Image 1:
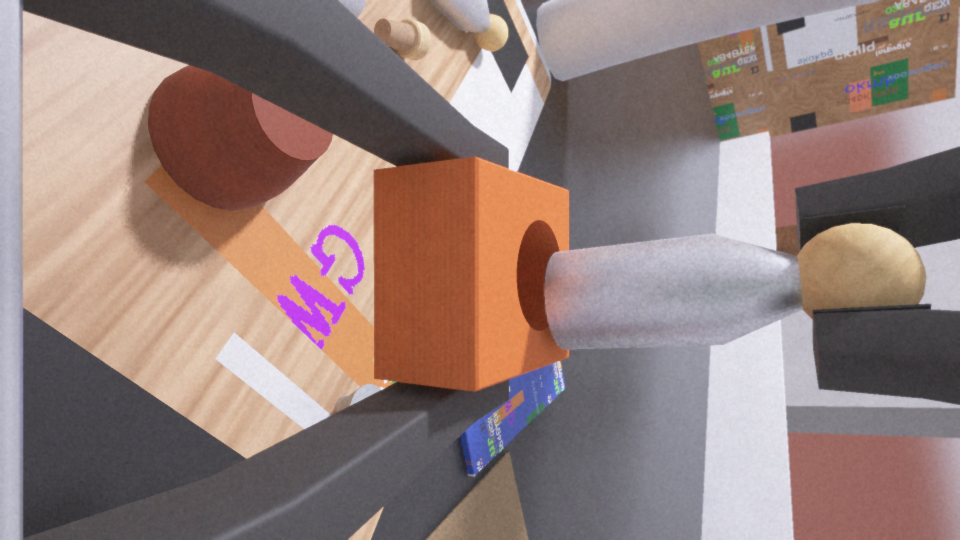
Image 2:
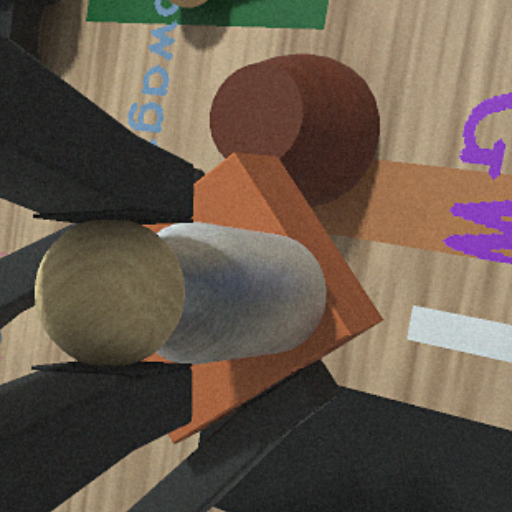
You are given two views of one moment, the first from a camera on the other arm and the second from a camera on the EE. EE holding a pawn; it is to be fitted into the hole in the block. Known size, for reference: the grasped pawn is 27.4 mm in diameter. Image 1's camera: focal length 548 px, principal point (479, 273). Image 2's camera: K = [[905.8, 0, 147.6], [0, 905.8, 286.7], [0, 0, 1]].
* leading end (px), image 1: (561, 300)
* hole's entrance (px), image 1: (541, 275)
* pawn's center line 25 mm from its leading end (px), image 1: (652, 293)
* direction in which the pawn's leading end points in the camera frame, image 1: [-0.88, 0.09, 0.47]
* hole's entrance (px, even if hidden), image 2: (222, 291)
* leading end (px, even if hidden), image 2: (269, 293)
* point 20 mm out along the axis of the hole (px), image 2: (184, 300)
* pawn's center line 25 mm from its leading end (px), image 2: (223, 293)
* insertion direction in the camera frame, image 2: [0.48, -0.09, 0.87]
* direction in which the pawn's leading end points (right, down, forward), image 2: [0.50, 0.01, 0.87]
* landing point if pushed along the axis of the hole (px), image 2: (272, 293)
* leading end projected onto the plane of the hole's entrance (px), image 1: (556, 300)

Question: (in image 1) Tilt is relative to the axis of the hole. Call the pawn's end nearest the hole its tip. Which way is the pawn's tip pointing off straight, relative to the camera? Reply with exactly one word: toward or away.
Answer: toward

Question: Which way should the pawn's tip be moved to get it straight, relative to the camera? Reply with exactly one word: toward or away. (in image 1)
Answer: away

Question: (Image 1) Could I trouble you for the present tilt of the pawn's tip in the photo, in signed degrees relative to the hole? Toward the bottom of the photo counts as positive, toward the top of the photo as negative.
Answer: +5°

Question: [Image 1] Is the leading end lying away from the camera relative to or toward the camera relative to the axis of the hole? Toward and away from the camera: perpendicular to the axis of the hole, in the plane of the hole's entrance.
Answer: away

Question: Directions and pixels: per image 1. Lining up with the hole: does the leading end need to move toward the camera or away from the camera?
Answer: toward
